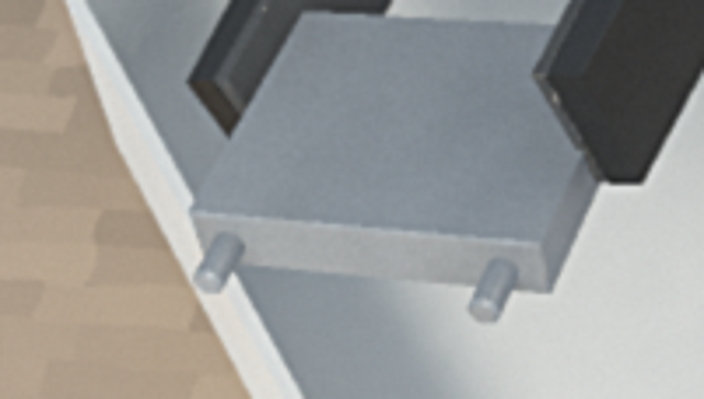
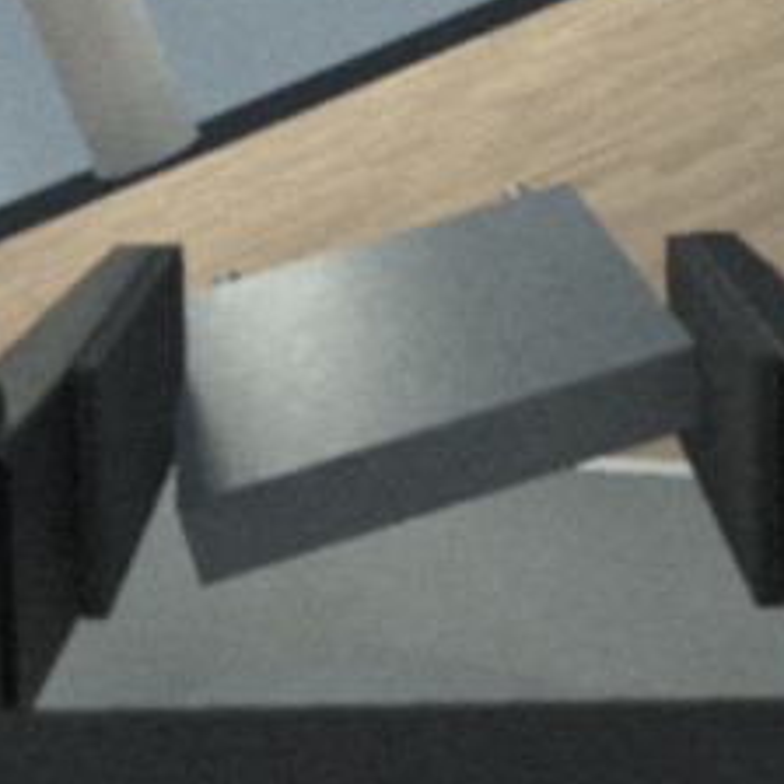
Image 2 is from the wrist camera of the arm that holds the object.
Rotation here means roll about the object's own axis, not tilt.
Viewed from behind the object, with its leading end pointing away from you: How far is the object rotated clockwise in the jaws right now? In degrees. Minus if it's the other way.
-12.6
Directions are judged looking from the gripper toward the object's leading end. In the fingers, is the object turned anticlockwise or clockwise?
anticlockwise
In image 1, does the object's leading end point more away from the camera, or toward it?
toward
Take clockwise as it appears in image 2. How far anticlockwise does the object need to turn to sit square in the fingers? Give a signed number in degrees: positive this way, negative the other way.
-12.6
